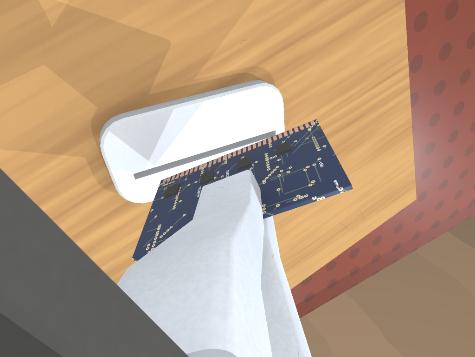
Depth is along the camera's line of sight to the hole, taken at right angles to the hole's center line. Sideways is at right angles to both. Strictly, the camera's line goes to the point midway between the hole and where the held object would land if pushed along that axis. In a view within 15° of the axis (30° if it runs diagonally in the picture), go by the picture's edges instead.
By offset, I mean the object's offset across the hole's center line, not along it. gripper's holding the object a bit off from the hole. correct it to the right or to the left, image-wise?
to the left

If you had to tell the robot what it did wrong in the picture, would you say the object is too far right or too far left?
I'd say it's too far right.

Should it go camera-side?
No.

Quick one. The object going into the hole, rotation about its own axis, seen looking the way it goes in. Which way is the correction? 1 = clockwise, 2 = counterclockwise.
1

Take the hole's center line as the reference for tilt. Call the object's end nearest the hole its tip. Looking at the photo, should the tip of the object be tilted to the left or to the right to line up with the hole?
To the left.

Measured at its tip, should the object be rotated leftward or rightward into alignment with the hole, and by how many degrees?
Leftward, 21°

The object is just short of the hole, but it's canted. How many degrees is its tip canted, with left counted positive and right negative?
-21°
